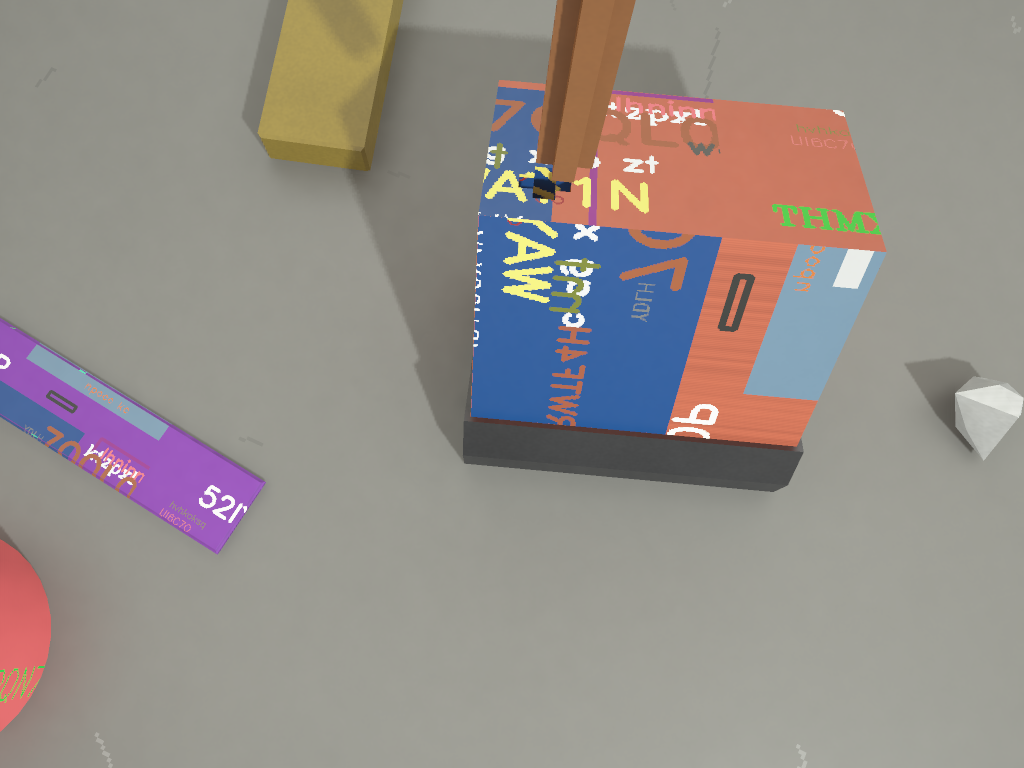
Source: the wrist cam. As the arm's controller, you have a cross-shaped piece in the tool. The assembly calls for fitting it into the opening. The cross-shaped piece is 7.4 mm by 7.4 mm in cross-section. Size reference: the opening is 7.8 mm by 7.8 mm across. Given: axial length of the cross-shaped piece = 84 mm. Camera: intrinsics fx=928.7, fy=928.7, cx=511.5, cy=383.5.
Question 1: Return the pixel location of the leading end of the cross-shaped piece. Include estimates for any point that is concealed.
[564, 157]

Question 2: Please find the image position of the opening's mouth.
[545, 183]

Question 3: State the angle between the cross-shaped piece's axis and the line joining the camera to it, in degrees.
29°

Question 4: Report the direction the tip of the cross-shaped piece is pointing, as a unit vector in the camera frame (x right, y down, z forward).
[-0.04, 0.26, 0.97]

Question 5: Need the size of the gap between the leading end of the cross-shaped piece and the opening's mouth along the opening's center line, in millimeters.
12 mm

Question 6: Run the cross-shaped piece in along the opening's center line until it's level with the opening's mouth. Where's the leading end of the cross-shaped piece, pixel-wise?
[555, 232]

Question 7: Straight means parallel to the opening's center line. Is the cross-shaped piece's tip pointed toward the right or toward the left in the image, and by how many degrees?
Toward the left, 2°

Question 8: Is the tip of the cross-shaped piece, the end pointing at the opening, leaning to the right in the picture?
No

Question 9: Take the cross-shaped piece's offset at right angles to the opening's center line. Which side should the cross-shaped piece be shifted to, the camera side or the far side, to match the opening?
The far side, 11 mm.

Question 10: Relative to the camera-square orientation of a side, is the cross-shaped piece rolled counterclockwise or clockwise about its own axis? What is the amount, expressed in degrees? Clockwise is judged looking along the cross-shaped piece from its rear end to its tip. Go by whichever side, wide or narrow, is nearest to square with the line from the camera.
Counterclockwise, 5°

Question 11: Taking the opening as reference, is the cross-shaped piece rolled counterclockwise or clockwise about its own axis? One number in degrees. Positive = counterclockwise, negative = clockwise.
0

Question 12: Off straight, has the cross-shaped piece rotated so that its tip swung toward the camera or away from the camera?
Away from the camera

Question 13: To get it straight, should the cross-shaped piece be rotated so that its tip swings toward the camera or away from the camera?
Toward the camera
